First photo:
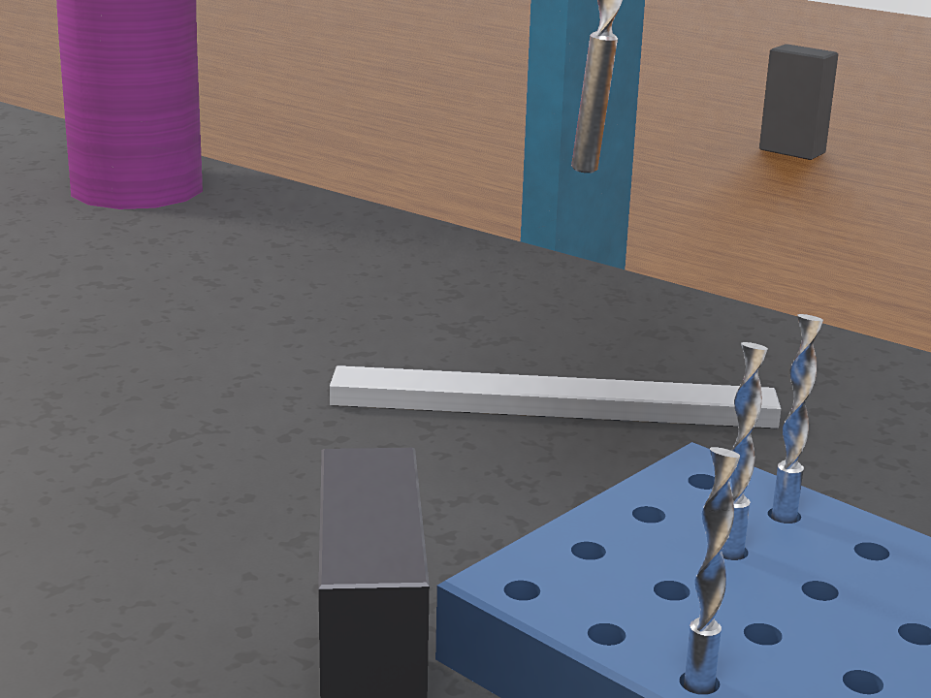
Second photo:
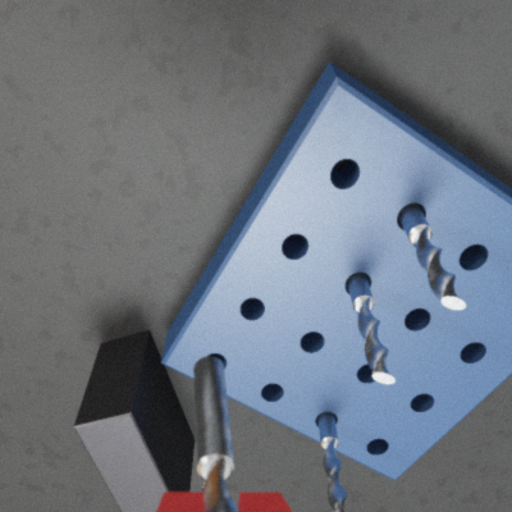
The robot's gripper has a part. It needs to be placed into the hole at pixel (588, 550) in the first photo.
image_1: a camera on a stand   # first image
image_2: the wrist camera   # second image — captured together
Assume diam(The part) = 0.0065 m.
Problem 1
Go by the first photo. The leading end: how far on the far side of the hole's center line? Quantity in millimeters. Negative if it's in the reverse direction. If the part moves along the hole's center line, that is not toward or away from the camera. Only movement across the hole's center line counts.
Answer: 33

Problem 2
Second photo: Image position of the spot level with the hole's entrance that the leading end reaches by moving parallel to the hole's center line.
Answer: x=221, y=214

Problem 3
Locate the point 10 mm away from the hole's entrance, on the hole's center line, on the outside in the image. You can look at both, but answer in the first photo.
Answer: x=590, y=515

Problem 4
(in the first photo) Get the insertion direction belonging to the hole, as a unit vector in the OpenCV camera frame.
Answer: [-0.03, 0.92, 0.40]

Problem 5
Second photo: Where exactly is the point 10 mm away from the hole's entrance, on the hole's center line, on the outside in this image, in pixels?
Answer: x=252, y=323

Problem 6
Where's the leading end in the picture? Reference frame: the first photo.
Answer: x=584, y=169

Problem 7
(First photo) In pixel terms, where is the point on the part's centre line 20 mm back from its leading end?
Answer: x=596, y=89

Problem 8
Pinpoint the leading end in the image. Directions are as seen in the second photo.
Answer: x=208, y=367

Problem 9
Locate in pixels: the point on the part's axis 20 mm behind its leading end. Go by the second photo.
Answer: x=212, y=424

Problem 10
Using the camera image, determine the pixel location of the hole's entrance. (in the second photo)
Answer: x=252, y=309

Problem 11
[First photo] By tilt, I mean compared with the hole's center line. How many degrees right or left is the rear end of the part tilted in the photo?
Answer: 5° right.

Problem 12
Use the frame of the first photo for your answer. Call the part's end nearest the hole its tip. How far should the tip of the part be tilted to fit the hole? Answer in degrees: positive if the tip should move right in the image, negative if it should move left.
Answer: +5°

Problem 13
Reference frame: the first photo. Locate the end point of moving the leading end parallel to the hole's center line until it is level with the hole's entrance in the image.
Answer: x=565, y=484
